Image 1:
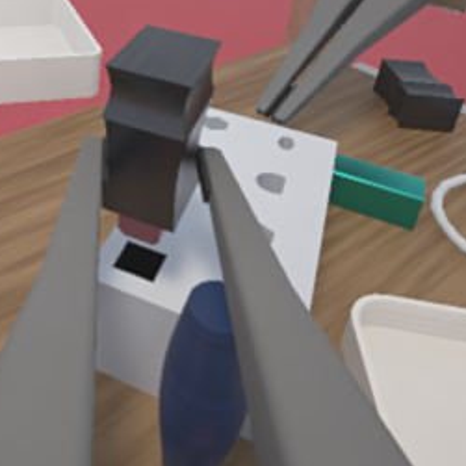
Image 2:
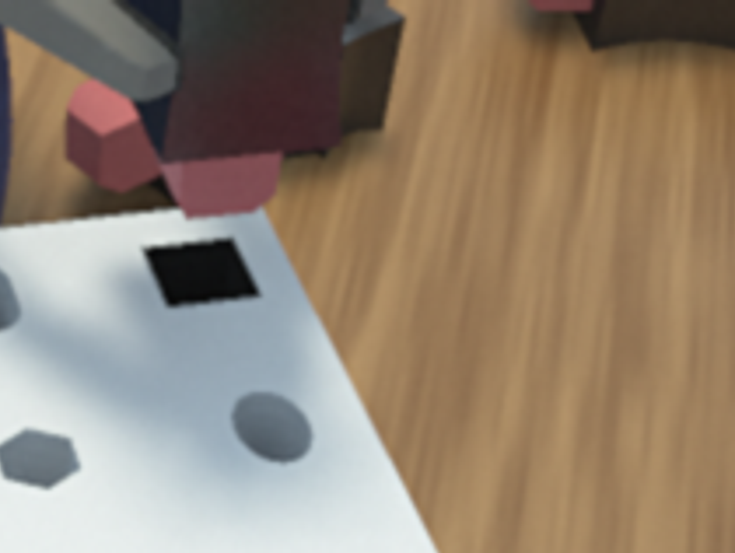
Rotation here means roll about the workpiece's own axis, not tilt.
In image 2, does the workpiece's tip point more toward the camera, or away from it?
away
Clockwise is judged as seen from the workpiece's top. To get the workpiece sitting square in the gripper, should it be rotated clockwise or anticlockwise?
anticlockwise
